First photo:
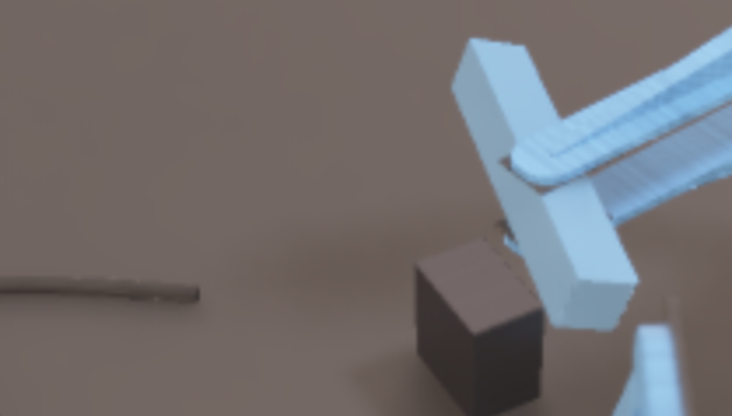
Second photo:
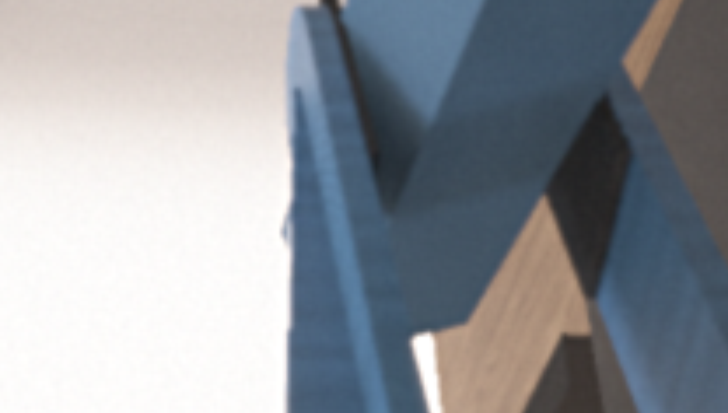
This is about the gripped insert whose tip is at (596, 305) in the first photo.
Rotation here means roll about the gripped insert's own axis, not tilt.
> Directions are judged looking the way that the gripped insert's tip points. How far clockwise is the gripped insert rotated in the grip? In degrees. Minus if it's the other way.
-16.2

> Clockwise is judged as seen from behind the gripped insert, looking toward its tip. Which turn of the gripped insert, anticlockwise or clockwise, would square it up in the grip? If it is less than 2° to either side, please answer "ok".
Clockwise

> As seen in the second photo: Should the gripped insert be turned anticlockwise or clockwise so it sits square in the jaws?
Clockwise

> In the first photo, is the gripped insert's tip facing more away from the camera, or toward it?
Toward
